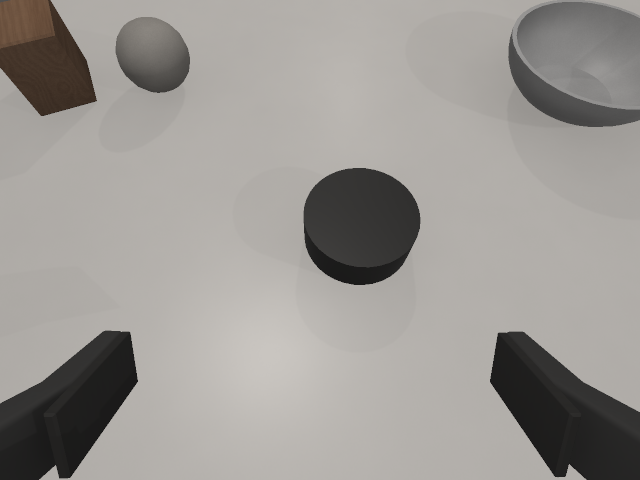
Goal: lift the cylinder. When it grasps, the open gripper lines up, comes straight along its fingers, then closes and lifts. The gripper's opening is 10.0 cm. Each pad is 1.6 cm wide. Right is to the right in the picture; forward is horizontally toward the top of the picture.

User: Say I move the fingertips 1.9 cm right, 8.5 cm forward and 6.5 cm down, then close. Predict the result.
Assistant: It's held firmly, and lifts cleanly.

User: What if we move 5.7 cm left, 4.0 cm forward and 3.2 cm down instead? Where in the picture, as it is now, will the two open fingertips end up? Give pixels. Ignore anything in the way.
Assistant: [50, 270] and [298, 271]

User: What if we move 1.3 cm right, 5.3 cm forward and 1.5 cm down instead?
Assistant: [218, 220] and [479, 222]
